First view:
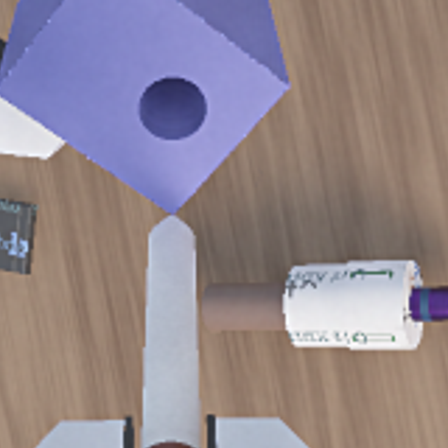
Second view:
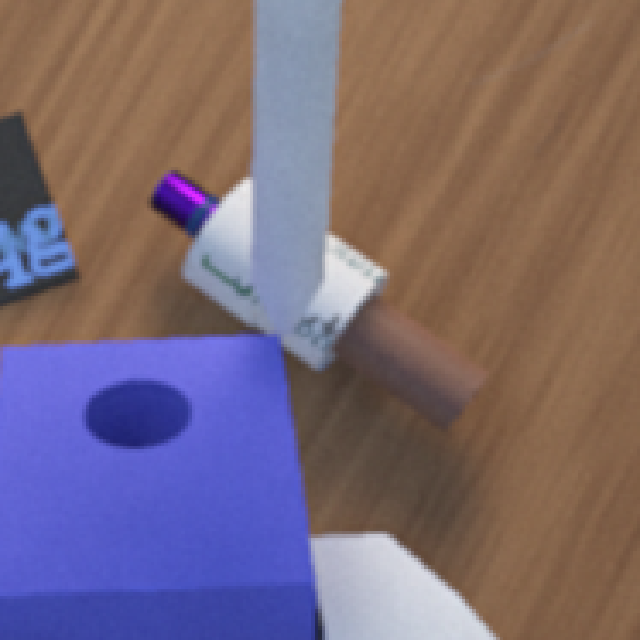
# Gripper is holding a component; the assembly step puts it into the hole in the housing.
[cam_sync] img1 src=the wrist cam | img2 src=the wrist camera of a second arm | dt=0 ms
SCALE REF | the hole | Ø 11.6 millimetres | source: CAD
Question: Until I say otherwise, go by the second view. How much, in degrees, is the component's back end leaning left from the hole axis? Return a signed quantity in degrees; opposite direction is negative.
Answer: -1

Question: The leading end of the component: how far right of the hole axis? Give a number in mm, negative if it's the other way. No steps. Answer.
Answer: 16

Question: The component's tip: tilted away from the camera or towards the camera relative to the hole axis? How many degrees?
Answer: away, 1°

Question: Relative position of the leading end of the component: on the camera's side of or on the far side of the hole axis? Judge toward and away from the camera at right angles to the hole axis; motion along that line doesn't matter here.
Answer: far side

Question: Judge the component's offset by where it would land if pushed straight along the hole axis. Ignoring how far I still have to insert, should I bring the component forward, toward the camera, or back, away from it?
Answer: I should bring it forward.
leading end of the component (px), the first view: (171, 219)
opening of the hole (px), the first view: (172, 109)
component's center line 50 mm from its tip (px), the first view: (171, 394)
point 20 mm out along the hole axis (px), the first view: (174, 163)
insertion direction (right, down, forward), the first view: [0.01, -0.56, 0.83]
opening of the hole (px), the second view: (137, 413)
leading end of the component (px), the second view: (284, 330)
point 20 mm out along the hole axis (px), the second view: (127, 255)
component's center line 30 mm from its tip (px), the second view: (294, 89)
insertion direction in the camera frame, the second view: [0.07, 0.77, 0.64]
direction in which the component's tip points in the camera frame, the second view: [0.06, 0.76, 0.65]
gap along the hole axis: 0 mm
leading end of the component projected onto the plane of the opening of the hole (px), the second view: (284, 331)
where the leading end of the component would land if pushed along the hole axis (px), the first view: (171, 219)
